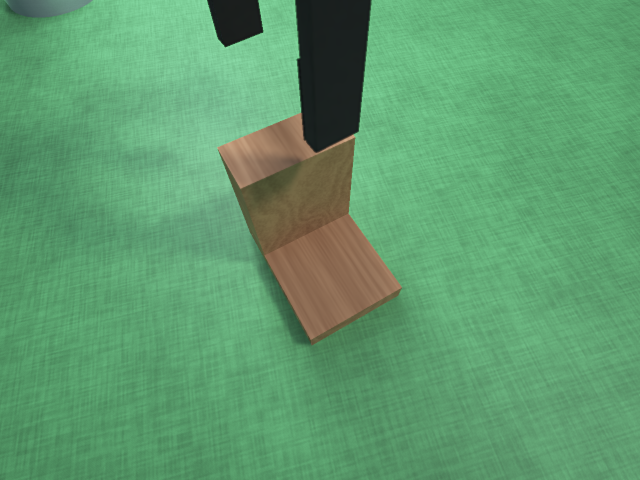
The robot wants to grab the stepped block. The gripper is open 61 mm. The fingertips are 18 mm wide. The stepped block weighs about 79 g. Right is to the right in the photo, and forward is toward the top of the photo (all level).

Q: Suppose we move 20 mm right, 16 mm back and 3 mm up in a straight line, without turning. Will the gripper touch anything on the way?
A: No
